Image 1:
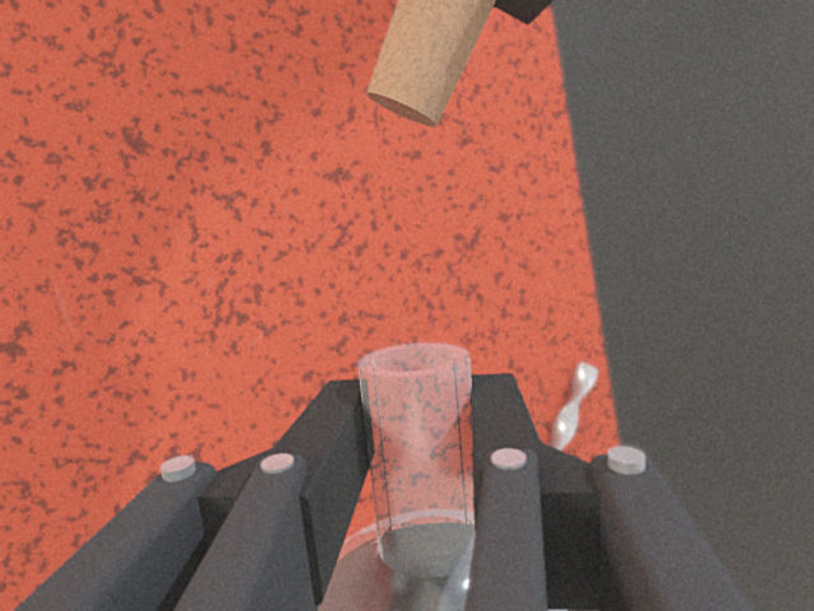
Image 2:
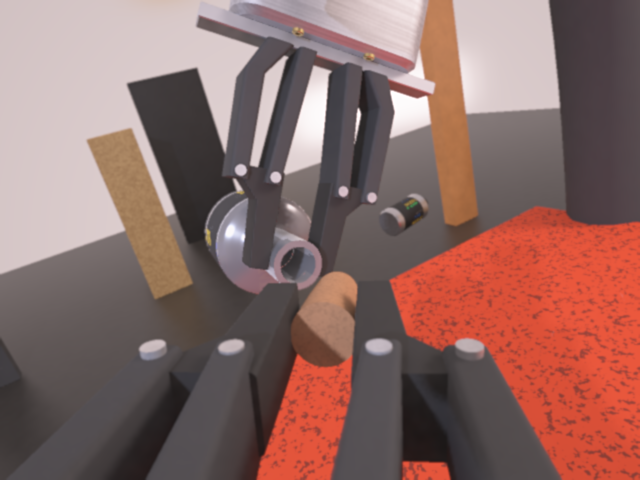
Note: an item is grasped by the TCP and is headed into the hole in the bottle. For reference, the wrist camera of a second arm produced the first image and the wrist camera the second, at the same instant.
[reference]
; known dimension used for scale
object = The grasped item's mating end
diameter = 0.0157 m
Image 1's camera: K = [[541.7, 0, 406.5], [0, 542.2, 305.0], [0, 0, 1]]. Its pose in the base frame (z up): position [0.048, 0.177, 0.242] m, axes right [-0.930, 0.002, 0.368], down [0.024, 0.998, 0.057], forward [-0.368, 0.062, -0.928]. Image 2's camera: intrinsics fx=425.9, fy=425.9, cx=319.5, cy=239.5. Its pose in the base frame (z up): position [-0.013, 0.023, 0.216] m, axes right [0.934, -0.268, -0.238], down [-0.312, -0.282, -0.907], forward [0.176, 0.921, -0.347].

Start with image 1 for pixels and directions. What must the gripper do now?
Tilt the item's rear end 28° left, pivoting on its tip. Move the item 2.0 mm left and 0.9 mm away from the camera. Then guide it straight in.
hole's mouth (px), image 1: [413, 358]
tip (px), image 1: [401, 110]
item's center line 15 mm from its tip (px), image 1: [435, 28]
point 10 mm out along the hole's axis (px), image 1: [408, 309]
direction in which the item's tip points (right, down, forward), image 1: [-0.39, 0.90, 0.16]
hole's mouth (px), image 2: [298, 265]
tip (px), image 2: [337, 292]
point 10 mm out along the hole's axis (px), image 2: [305, 270]
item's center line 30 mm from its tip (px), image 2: [328, 321]
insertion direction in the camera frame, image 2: [-0.37, -0.16, 0.92]
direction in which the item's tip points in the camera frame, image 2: [0.12, -0.14, 0.98]
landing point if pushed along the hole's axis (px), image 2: [294, 263]
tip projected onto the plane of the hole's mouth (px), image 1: [423, 358]
